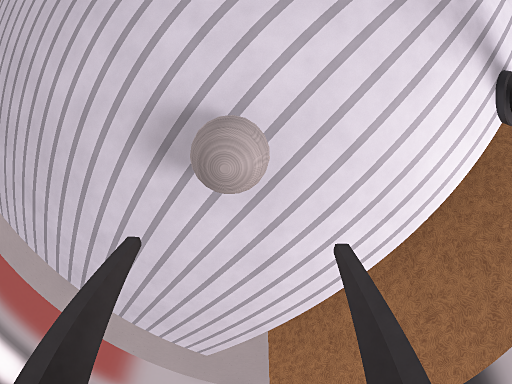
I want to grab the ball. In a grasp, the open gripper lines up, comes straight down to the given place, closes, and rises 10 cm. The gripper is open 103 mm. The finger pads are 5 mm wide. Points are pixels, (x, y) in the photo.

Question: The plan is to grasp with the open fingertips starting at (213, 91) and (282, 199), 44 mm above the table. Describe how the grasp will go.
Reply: It slips out of the fingers as they lift.
